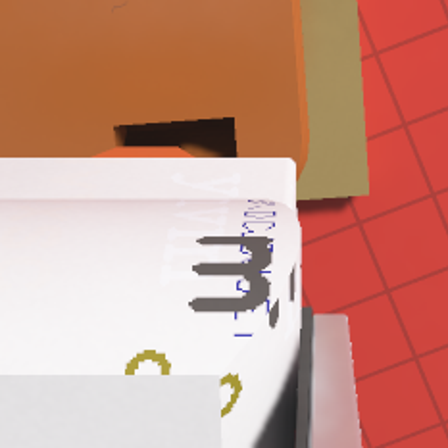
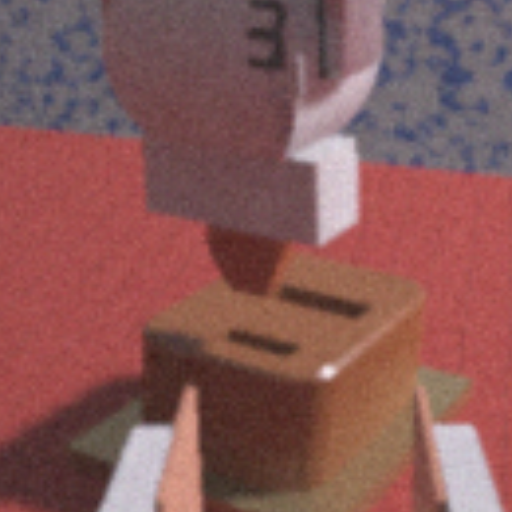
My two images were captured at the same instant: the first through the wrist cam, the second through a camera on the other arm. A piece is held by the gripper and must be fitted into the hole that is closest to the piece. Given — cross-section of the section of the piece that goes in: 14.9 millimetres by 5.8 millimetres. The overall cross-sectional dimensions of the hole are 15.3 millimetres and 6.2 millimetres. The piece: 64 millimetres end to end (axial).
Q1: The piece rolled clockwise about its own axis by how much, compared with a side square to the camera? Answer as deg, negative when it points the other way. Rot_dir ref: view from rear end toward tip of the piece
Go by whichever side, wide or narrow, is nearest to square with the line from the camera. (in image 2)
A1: 34

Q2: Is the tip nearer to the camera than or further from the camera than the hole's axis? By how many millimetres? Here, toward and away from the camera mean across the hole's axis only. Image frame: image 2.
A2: further, 2.9 mm

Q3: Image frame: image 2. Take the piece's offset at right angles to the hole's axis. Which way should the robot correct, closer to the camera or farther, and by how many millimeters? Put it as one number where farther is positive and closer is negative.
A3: -2.9 mm

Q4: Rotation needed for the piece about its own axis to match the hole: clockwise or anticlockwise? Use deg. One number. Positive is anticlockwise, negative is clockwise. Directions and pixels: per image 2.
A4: 3

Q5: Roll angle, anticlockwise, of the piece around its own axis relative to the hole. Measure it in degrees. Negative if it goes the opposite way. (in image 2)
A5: -3

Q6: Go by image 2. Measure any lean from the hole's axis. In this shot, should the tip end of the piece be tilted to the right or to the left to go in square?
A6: It should be tilted to the left.

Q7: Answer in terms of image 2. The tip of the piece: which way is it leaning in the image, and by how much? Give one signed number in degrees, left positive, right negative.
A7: -5°

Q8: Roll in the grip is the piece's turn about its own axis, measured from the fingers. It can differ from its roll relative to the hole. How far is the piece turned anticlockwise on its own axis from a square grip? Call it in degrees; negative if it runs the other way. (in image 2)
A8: 0

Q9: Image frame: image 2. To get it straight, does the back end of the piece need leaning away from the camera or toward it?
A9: Away from the camera

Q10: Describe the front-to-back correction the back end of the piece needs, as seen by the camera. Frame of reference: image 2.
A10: Leaning away from the camera

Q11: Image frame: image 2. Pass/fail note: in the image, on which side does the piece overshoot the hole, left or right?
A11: Left

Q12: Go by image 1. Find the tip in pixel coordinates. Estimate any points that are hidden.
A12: (147,158)

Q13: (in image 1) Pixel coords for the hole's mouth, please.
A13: (175,144)

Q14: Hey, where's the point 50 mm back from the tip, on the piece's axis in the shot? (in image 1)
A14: (93,382)

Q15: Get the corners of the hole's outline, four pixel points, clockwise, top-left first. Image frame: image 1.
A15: (113,125), (234,116), (237,163), (117,172)

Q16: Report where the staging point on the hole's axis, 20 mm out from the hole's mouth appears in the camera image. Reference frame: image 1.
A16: (167,203)

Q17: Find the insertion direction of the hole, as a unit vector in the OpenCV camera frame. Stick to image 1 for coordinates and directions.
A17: [-0.04, -0.23, 0.97]

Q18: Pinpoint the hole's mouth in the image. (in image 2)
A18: (258,342)

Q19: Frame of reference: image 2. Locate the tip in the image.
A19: (252,291)

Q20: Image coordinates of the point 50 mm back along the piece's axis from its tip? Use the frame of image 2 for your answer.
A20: (241,25)

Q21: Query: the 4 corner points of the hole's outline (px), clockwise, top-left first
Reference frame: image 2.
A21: (215,337), (232,327), (302,346), (286,357)

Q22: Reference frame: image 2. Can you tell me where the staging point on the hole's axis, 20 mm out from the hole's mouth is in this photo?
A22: (264,240)

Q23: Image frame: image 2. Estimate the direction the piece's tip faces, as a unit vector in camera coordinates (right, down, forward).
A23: [0.03, 0.94, 0.34]

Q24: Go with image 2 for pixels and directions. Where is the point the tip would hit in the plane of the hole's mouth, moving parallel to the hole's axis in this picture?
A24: (249,335)

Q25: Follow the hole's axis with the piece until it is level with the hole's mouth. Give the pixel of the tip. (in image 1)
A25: (152,133)

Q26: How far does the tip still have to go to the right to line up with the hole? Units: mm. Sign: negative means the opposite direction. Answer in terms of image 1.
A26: 3.2

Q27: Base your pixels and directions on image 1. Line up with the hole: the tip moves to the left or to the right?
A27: right

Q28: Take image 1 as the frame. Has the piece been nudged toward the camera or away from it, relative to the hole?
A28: Toward it

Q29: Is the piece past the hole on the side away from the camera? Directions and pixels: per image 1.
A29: No
